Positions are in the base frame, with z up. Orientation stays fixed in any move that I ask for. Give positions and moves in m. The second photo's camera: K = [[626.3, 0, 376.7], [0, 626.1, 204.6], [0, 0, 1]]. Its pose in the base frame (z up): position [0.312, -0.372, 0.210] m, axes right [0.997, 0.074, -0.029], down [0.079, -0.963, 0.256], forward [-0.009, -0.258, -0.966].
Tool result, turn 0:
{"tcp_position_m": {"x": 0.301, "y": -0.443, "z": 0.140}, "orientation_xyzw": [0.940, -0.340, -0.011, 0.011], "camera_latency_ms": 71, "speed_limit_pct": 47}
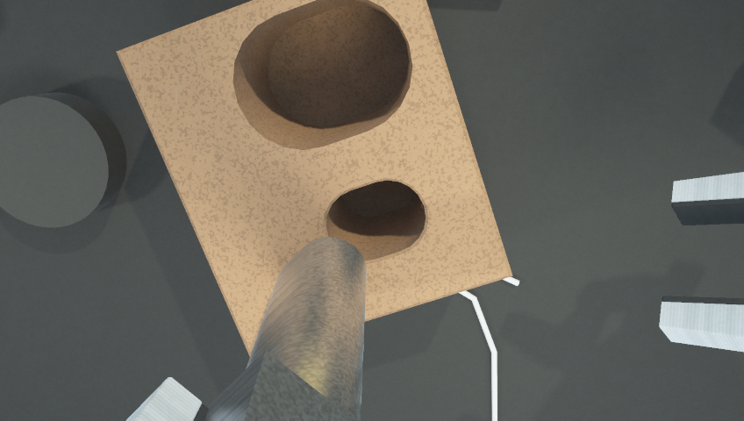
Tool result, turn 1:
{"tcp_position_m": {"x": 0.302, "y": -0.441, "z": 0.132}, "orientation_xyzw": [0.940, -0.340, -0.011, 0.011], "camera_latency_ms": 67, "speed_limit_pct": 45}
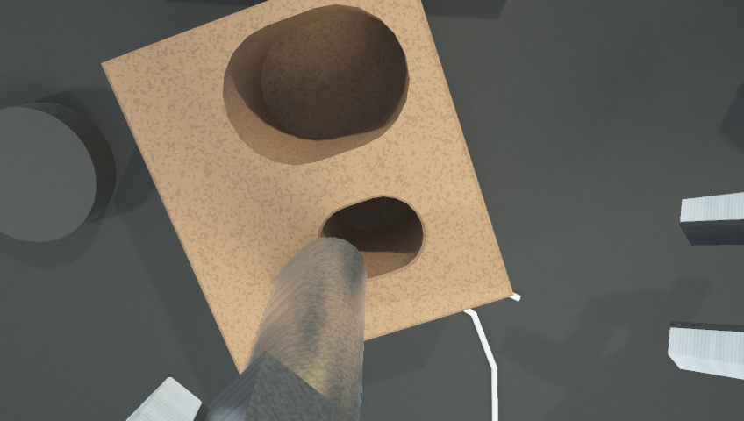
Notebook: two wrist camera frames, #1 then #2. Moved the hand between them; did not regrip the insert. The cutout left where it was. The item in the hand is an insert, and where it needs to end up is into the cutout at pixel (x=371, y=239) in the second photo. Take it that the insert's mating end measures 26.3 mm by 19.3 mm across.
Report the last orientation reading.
[0.940, -0.340, -0.011, 0.011]

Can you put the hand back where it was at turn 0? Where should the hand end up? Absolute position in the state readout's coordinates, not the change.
{"x": 0.301, "y": -0.443, "z": 0.140}

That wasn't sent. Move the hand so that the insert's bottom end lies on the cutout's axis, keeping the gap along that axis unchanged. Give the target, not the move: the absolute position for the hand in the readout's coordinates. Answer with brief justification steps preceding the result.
Now at {"x": 0.302, "y": -0.441, "z": 0.132}
Move by {"x": 0.012, "y": 0.011, "z": 0.000}
x: 0.302 + 0.012 = 0.314
y: -0.441 + 0.011 = -0.430
z: 0.132 + 0.000 = 0.132
Final answer: {"x": 0.314, "y": -0.430, "z": 0.132}

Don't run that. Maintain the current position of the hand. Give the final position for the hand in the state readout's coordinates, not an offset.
{"x": 0.302, "y": -0.441, "z": 0.132}
